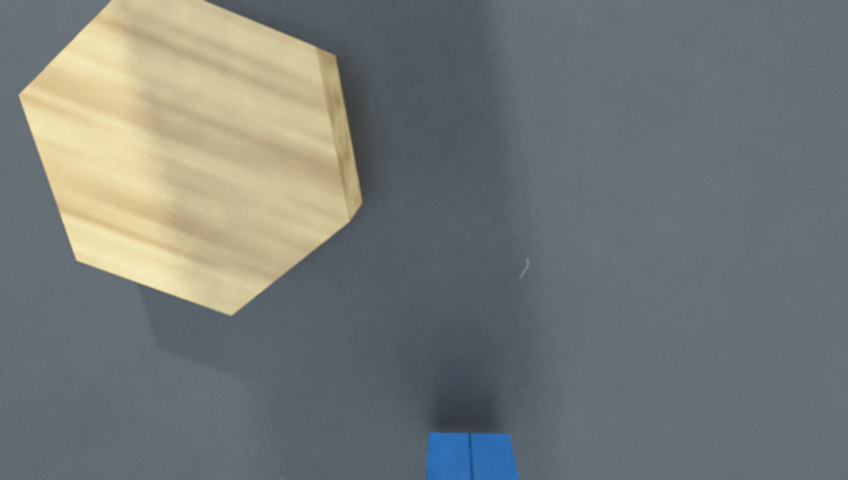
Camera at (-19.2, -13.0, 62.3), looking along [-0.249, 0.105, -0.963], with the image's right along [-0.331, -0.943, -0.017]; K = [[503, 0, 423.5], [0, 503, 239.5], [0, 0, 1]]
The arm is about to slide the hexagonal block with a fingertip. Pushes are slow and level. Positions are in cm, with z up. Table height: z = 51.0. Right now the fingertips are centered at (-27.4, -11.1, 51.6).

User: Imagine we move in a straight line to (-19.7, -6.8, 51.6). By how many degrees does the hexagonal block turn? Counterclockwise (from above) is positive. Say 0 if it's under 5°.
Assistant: -38
